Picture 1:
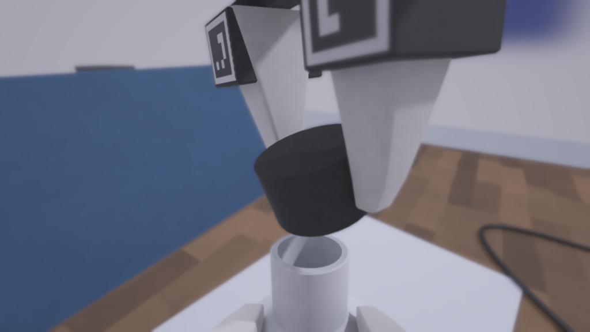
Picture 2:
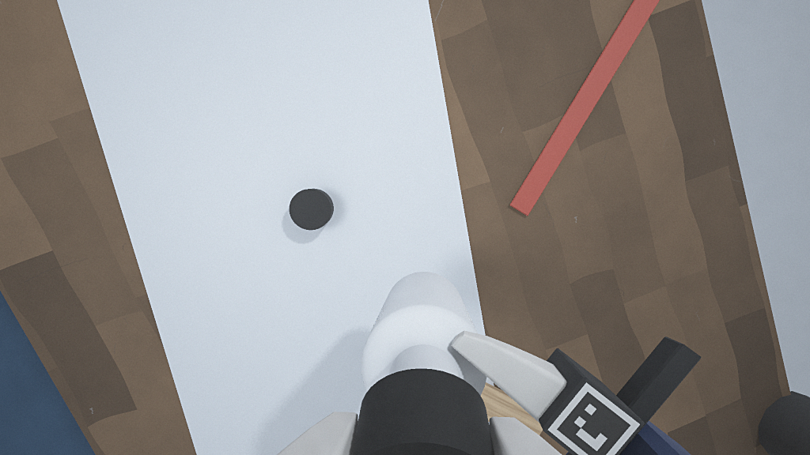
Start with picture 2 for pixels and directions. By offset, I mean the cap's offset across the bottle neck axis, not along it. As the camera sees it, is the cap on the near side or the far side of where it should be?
the near side

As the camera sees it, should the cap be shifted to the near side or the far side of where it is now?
the far side

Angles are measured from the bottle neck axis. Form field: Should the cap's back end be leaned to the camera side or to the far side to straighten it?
The back end should be leaned 21.8° to the camera side.

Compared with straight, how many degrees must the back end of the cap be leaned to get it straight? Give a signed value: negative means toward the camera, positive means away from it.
-21.8°

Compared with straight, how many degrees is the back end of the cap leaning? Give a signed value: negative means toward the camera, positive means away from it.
+21.8°
